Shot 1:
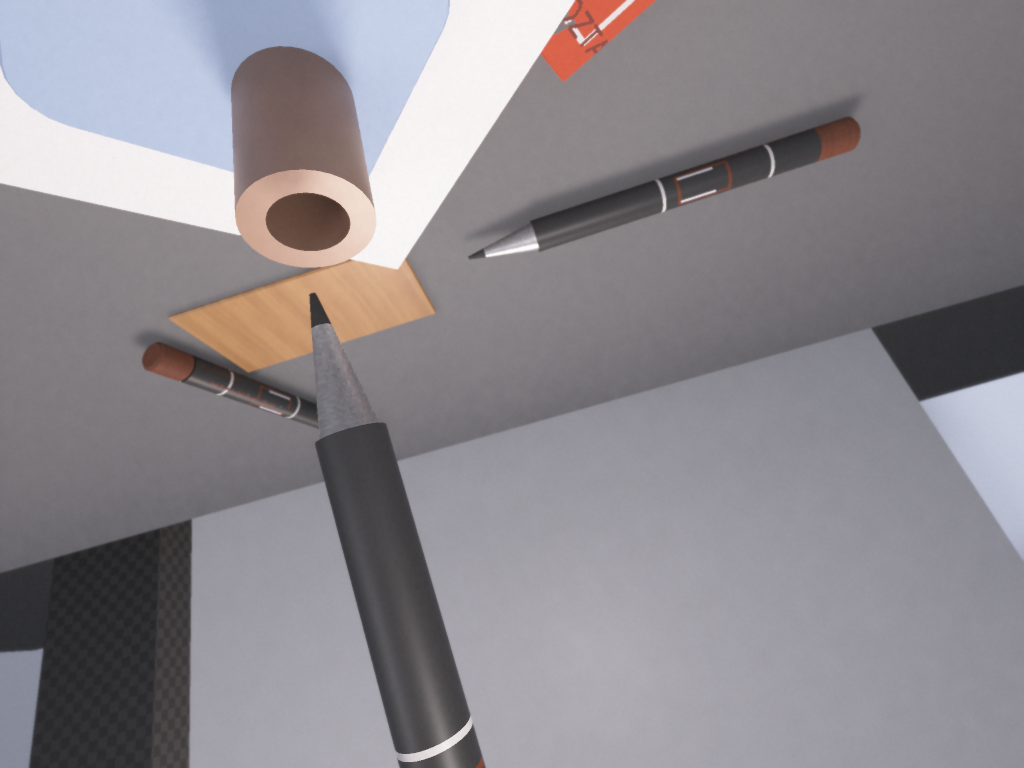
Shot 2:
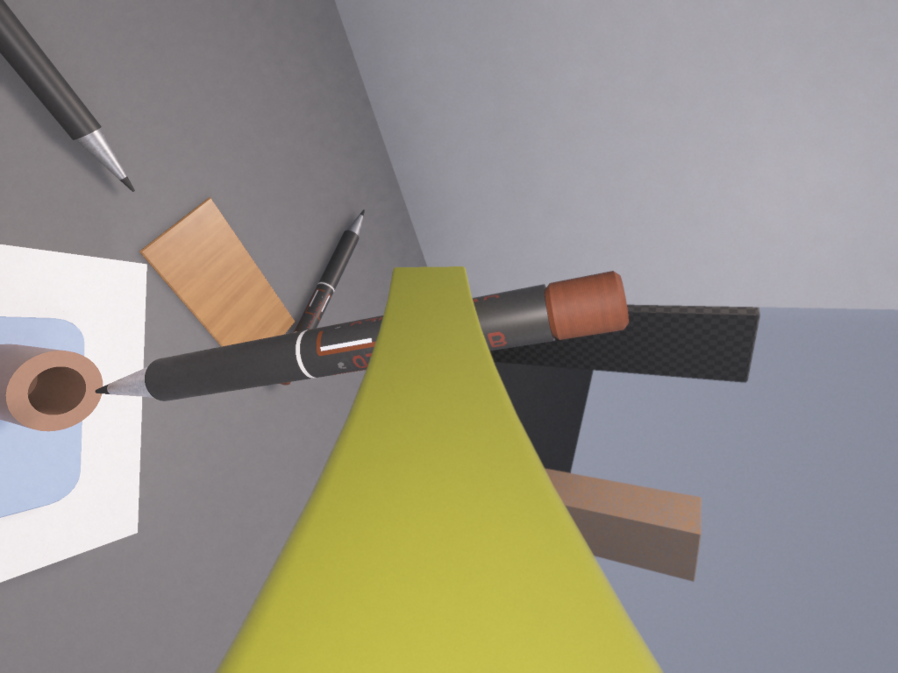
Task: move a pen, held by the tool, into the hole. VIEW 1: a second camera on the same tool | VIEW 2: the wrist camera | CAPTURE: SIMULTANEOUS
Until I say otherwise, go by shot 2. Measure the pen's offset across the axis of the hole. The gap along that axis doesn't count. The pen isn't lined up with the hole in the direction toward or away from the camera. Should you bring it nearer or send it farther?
Nearer
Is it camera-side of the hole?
No.
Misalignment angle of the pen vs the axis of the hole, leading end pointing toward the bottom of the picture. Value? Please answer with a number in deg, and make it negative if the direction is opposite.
14
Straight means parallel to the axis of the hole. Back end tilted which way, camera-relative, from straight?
Away from the camera.
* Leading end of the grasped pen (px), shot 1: [312, 294]
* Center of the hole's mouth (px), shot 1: [309, 223]
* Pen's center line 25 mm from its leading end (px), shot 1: [352, 440]
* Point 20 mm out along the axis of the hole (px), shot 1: [320, 322]
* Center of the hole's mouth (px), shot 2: [58, 390]
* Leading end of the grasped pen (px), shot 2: [97, 391]
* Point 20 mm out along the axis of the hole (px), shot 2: [98, 398]
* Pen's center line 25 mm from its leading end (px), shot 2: [167, 379]
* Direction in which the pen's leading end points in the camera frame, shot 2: [-0.94, 0.16, 0.30]
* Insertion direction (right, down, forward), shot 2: [-0.89, -0.05, 0.46]
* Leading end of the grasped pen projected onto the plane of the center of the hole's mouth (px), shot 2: [74, 386]
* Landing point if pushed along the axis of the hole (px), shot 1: [306, 239]
